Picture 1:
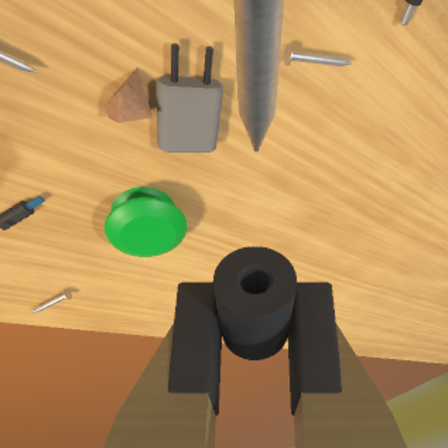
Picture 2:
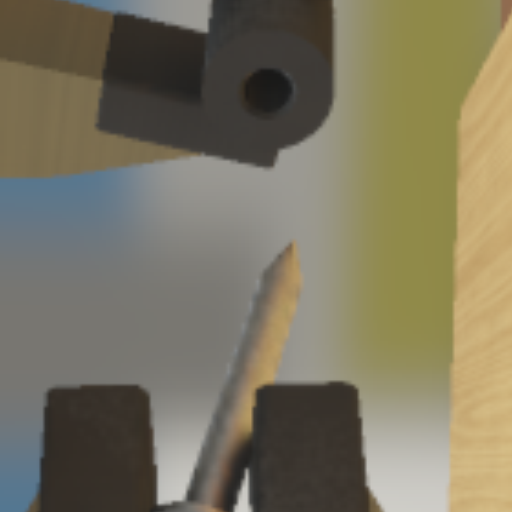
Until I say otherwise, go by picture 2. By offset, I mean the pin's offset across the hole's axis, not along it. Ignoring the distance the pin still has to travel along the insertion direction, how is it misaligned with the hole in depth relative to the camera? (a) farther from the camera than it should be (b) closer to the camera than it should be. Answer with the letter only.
a
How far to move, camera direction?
1.1 mm toward the camera.
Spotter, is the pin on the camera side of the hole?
No
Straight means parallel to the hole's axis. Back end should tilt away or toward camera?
away
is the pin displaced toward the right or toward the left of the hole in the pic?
toward the right
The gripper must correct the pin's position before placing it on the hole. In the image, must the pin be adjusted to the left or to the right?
To the left
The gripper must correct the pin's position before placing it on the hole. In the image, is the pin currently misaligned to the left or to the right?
To the right
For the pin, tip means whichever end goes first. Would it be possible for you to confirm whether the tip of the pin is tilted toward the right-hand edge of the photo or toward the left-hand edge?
It is tilted toward the right-hand edge.
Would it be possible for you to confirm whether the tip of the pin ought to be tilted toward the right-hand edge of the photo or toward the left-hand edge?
It ought to be tilted toward the left-hand edge.
